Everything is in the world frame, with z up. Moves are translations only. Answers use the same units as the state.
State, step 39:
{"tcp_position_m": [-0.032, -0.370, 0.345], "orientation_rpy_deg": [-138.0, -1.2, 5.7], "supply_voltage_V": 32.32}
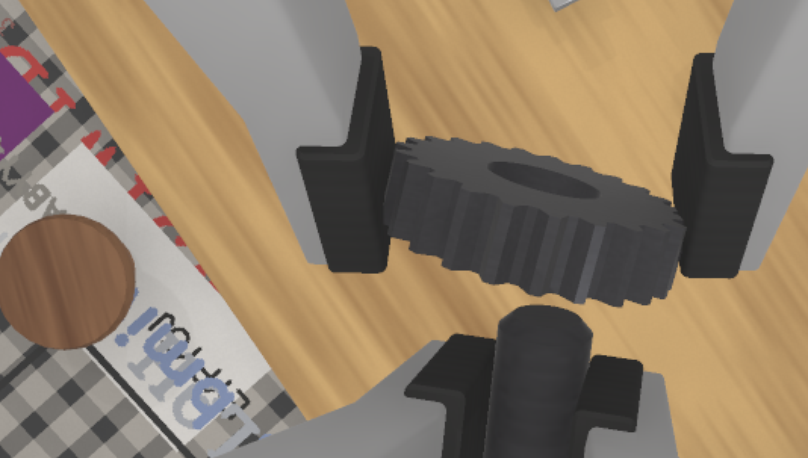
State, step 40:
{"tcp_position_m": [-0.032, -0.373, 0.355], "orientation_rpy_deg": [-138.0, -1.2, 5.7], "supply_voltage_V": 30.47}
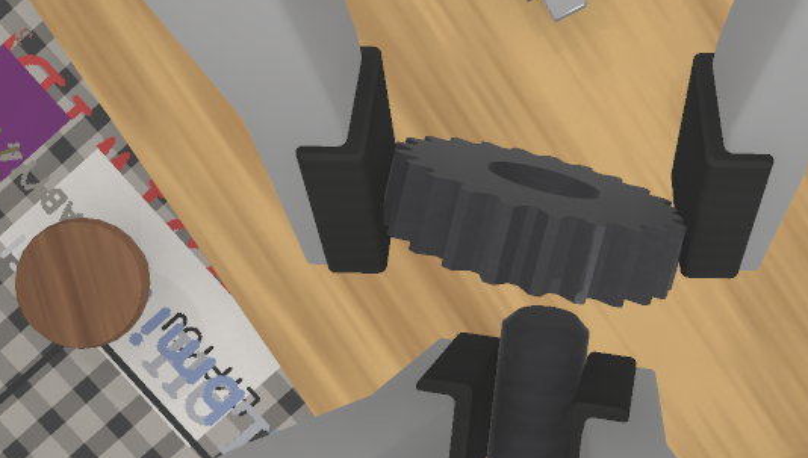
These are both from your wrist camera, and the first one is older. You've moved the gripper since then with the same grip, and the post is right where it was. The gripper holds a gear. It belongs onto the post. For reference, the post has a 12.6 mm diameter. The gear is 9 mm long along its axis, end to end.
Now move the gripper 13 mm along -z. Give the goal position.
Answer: [-0.032, -0.373, 0.342]
